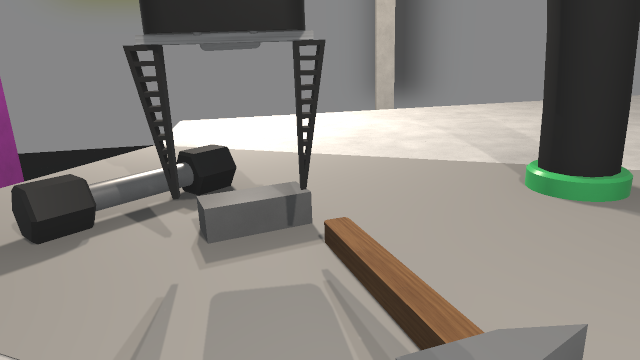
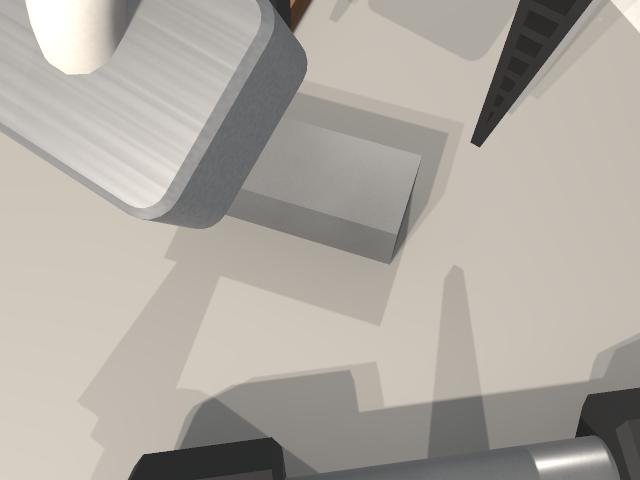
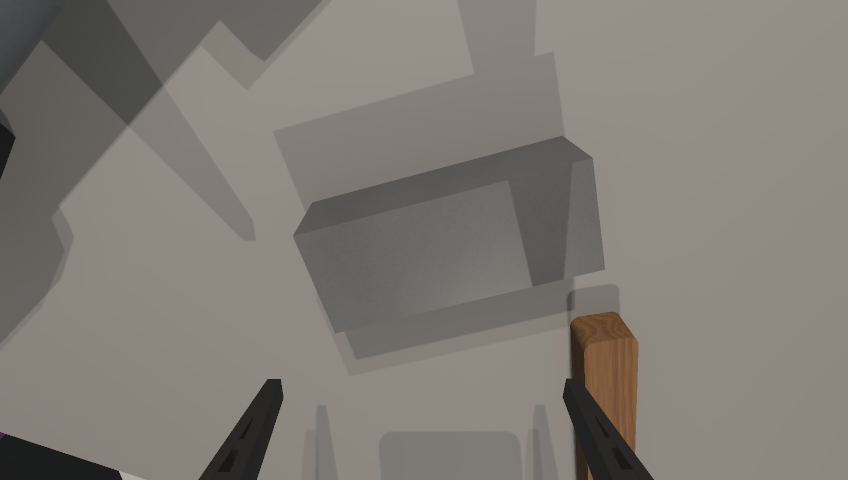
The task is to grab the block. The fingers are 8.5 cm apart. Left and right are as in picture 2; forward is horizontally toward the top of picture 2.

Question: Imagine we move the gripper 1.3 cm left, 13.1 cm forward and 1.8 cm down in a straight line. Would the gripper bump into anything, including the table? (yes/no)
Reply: no
